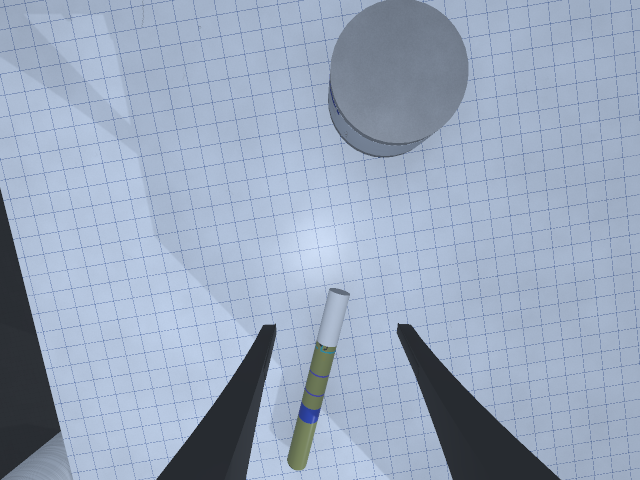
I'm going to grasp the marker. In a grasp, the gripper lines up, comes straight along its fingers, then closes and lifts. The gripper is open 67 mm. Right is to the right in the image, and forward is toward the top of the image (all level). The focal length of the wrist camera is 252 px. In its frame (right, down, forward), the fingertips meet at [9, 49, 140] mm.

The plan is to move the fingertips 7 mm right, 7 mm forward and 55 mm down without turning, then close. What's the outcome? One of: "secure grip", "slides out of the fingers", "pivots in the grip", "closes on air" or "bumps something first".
secure grip

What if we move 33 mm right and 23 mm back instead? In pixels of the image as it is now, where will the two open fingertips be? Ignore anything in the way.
[335, 369] and [454, 368]

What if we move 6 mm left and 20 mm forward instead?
[265, 292] and [387, 291]
